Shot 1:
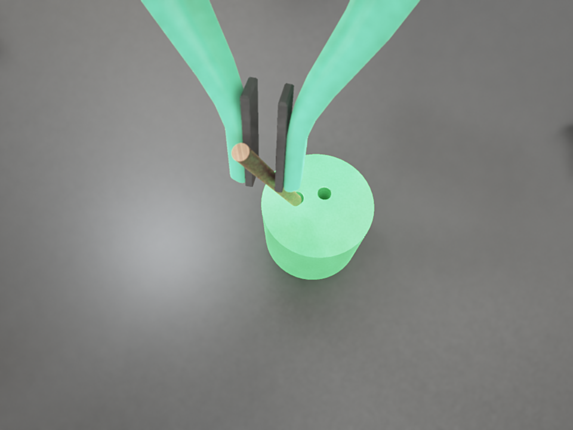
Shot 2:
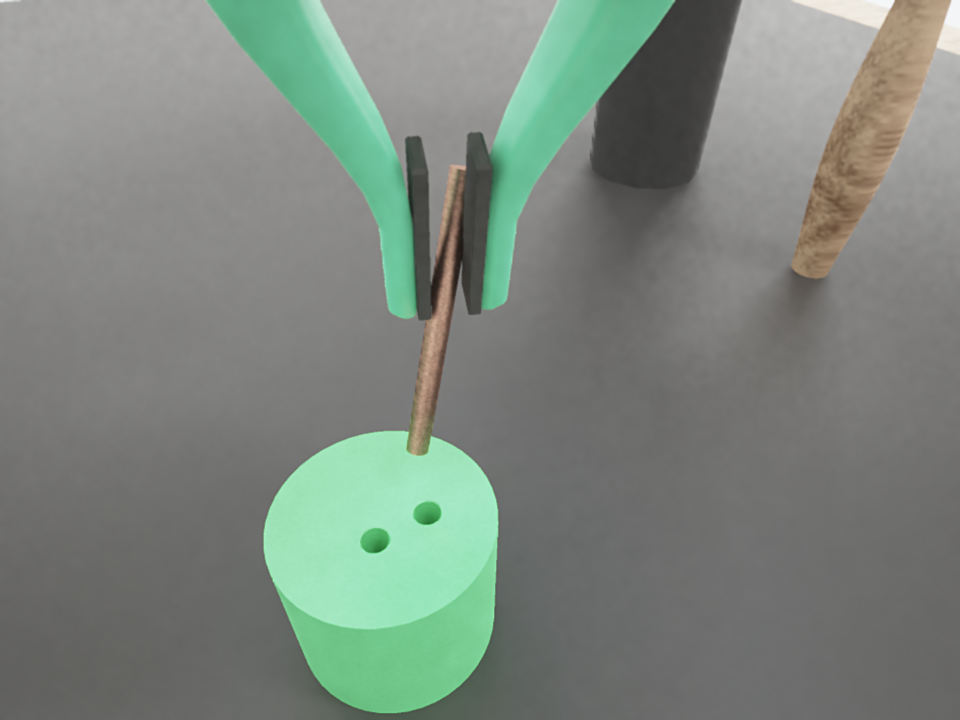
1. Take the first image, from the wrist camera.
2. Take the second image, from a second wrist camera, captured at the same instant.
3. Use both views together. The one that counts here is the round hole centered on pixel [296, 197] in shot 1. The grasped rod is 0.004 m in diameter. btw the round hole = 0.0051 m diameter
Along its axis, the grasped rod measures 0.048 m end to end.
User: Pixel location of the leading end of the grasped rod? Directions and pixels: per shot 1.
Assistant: (295, 200)

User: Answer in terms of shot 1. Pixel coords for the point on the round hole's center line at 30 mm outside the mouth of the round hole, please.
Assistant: (300, 154)

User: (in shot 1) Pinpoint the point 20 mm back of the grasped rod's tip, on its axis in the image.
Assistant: (278, 185)

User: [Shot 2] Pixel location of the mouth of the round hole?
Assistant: (427, 512)

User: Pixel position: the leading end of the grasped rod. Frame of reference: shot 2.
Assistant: (417, 449)

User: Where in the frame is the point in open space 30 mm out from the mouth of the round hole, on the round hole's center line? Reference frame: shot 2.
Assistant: (416, 392)

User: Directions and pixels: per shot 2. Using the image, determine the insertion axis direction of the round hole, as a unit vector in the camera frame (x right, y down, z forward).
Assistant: [-0.01, 0.74, 0.67]

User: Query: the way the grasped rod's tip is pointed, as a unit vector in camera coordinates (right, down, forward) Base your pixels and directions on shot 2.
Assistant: [-0.19, 0.89, 0.42]

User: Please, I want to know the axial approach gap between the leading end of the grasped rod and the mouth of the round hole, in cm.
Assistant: 1.06

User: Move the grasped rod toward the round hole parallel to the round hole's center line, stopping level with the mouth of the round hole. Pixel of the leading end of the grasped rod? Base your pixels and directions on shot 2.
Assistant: (420, 486)

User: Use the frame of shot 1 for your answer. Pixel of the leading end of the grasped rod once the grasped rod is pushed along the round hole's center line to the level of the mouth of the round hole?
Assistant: (294, 212)

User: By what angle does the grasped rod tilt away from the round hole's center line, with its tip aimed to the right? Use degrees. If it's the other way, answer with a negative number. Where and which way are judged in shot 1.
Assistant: 15

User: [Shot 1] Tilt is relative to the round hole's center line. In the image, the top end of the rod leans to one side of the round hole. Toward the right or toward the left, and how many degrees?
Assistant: Toward the left, 15°

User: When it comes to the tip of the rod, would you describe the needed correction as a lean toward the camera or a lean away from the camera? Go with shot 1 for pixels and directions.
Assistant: Toward

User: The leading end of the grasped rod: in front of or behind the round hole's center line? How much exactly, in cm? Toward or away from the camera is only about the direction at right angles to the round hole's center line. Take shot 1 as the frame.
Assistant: 0.59 cm in front

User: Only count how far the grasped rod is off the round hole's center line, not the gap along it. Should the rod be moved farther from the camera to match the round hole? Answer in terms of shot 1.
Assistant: Yes

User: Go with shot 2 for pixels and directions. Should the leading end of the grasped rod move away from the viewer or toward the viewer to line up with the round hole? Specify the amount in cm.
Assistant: 0.59 cm toward

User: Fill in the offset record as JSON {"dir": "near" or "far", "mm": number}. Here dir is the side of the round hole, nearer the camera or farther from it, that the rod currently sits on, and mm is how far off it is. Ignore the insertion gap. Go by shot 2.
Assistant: {"dir": "far", "mm": 5.9}
